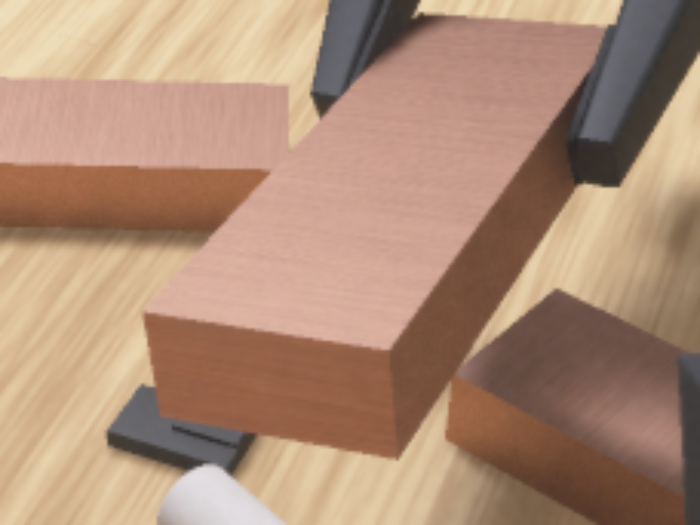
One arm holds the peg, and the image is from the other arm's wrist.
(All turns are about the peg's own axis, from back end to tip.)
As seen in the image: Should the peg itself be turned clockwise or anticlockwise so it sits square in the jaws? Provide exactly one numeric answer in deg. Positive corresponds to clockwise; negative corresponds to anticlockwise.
4

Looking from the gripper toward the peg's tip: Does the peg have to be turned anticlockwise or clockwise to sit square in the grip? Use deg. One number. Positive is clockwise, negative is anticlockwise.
-4

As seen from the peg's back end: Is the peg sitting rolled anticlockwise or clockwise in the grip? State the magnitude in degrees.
clockwise, 4°

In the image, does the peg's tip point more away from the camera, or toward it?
toward
